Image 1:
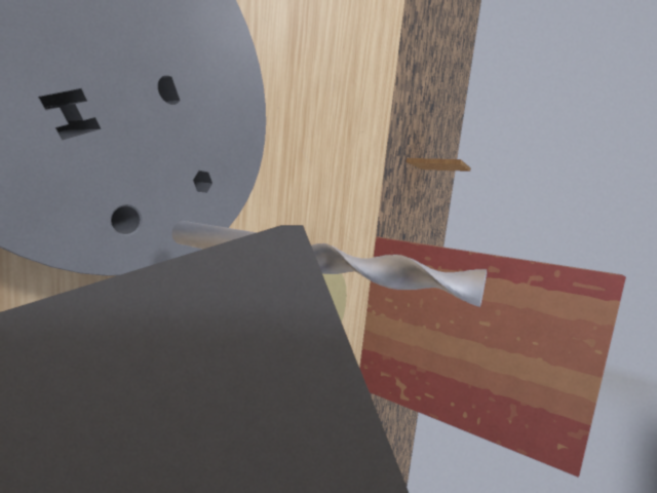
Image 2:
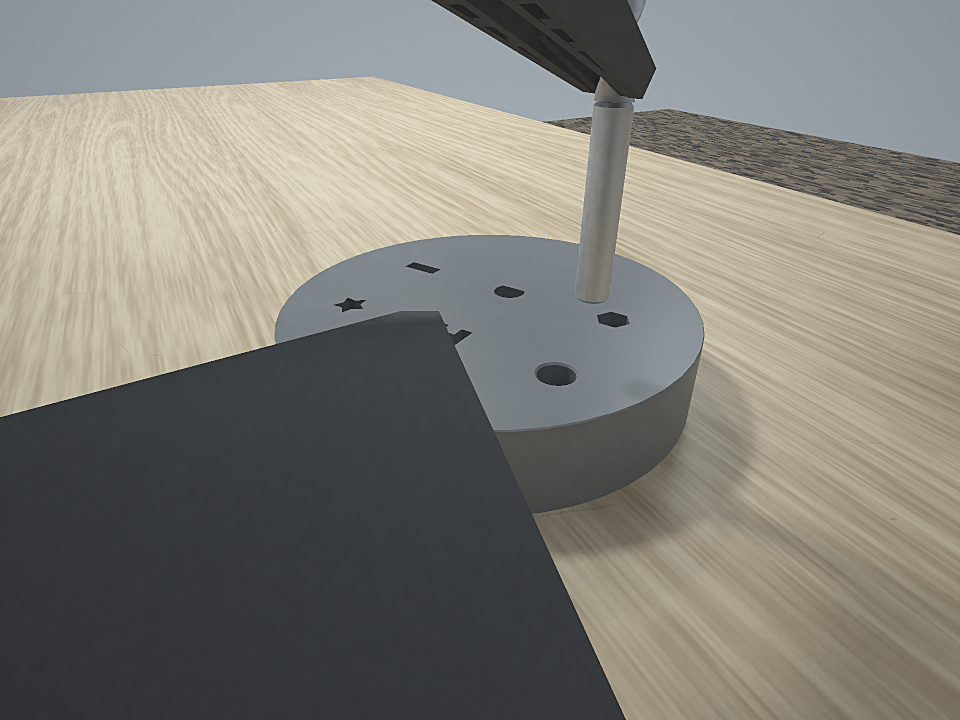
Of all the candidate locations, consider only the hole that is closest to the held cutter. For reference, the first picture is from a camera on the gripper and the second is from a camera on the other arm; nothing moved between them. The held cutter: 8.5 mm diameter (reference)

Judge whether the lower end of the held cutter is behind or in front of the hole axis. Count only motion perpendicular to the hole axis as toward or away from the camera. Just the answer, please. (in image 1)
behind
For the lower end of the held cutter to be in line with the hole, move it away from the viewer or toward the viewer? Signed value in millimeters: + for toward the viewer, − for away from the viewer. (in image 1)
8.0
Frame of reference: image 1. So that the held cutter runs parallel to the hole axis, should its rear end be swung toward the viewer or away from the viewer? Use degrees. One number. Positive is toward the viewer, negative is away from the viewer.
1
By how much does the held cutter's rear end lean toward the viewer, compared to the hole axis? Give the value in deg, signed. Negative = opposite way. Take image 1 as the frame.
-1
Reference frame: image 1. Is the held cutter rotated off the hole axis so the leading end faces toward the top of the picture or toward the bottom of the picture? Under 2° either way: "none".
none
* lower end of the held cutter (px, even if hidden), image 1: (180, 232)
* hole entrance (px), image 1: (126, 220)
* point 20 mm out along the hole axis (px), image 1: (159, 227)
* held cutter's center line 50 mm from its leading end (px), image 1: (293, 253)
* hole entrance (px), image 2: (556, 373)
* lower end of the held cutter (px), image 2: (591, 298)
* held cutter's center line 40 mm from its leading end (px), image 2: (611, 128)
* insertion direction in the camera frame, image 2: [0.00, 0.86, 0.52]
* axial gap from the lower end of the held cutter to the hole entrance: 21.0 mm
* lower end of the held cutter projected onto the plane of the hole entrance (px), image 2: (584, 369)
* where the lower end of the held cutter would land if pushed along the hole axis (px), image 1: (146, 225)
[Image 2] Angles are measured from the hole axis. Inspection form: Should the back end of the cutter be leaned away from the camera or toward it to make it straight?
The back end should be leaned 2° toward the camera.
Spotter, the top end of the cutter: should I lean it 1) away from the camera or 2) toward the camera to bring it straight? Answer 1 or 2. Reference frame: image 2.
2
